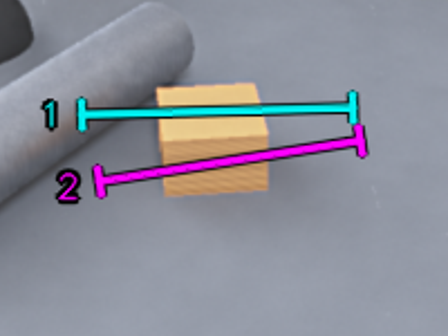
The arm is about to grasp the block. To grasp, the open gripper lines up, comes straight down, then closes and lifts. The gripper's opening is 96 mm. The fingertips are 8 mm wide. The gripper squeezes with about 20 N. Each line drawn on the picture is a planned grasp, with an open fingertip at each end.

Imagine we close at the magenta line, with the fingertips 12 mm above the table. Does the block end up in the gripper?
Yes
